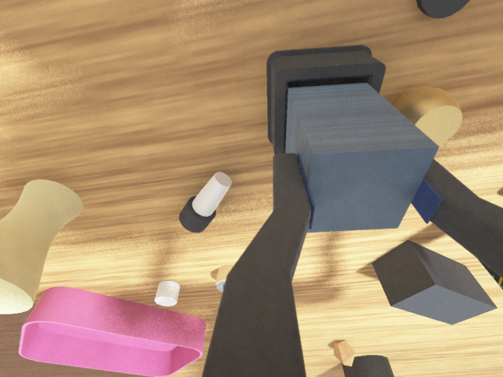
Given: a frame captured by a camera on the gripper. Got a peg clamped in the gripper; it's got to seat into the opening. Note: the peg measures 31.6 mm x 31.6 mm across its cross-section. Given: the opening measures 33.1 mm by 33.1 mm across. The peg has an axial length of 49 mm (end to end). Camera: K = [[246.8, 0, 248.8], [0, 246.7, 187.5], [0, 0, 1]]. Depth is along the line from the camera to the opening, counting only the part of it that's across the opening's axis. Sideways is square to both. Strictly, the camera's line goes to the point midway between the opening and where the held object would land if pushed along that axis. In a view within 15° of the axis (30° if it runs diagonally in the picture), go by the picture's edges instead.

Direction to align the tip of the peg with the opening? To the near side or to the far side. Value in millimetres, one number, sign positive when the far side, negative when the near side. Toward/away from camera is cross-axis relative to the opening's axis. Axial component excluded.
-0.2

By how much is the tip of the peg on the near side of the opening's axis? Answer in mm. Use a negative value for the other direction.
-0.2

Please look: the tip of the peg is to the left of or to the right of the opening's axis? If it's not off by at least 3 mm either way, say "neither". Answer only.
neither

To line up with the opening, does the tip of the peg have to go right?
yes

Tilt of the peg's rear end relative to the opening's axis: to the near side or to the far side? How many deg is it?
0°

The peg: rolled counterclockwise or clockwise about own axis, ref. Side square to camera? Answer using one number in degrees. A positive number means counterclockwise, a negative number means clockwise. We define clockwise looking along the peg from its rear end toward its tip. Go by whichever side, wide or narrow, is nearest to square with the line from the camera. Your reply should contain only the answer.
-31

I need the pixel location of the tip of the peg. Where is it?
(322, 121)

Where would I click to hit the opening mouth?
(323, 118)

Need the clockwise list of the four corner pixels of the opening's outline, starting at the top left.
(288, 82), (370, 77), (353, 148), (285, 152)

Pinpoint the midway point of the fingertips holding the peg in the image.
(344, 161)

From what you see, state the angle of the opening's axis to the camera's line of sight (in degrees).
30°

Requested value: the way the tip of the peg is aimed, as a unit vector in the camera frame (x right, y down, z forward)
[-0.01, -0.65, 0.76]

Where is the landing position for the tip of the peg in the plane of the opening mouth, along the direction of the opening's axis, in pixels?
(321, 120)

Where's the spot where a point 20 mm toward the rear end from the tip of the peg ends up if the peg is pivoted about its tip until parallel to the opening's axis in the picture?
(334, 145)

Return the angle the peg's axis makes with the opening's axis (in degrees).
0°
